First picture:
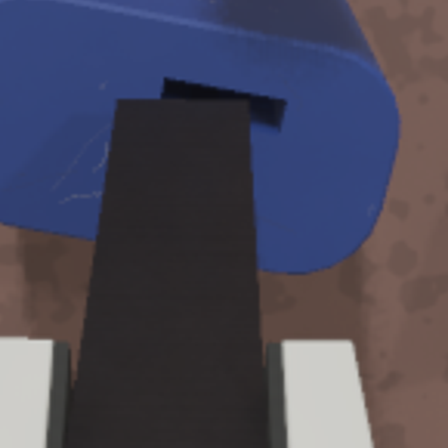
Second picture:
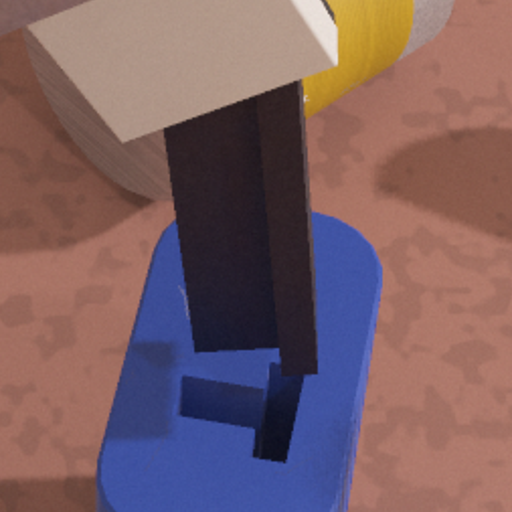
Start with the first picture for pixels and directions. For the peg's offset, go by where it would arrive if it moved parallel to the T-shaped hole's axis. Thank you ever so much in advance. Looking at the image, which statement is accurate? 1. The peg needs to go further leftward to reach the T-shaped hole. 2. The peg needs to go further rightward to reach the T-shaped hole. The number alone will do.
2
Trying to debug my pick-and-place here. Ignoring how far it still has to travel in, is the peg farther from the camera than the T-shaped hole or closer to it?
Closer
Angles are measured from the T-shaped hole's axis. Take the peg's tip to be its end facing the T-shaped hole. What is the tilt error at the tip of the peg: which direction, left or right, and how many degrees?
Right, 2°
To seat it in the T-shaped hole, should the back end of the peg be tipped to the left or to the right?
right
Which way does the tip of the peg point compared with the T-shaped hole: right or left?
Right
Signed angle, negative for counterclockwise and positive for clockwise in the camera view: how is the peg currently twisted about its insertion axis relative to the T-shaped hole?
-10°
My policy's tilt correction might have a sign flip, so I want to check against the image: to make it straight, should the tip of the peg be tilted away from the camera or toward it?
The tip should be tilted away from the camera.
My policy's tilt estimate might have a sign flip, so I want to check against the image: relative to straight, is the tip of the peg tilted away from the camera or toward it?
The tip is tilted toward the camera.
